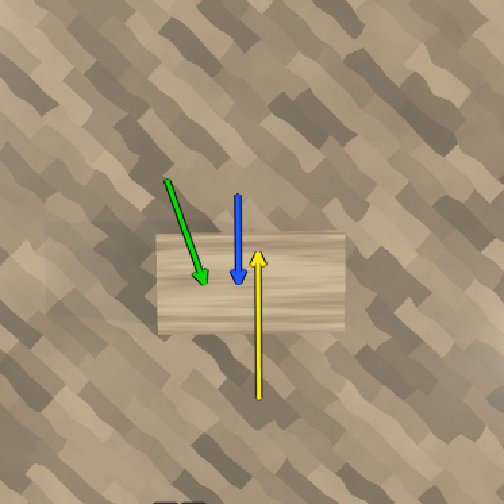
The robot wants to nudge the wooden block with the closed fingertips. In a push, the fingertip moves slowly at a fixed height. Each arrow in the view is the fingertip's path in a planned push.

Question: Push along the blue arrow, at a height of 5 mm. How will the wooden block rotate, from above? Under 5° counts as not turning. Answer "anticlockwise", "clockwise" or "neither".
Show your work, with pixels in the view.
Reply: The push goes from (237, 196) to (238, 282).
In the view, it goes mostly down.
The center of mass is at (243, 283). Projected to the push's height, it's at (238, 284).
The push's line passes through the center of mass.
Pushing down, through the center of mass, slides it with almost no turn.
Answer: neither
